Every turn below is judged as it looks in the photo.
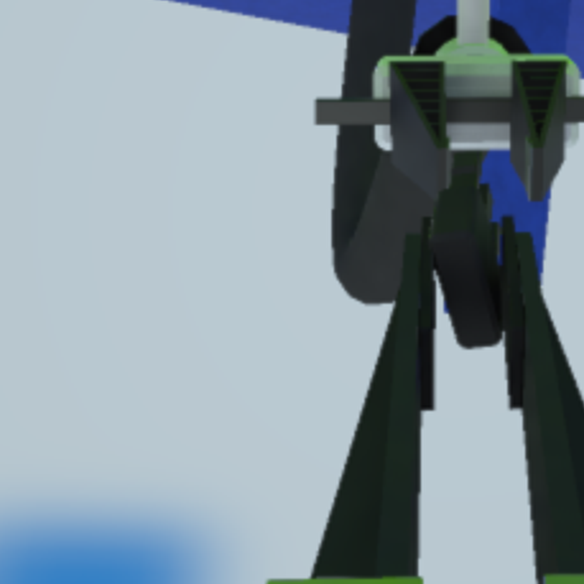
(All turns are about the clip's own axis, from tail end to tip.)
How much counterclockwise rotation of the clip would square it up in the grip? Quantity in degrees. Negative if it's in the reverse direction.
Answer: -13
